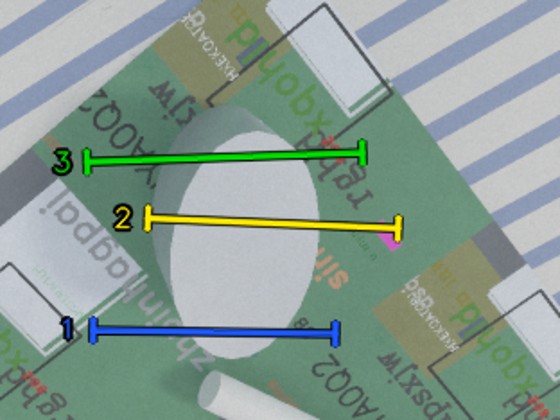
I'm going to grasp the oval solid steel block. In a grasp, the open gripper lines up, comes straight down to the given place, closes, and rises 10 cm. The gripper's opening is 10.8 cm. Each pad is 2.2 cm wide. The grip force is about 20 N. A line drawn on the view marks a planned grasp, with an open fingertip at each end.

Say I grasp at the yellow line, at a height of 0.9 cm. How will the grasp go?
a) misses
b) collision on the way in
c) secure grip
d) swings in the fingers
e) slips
c
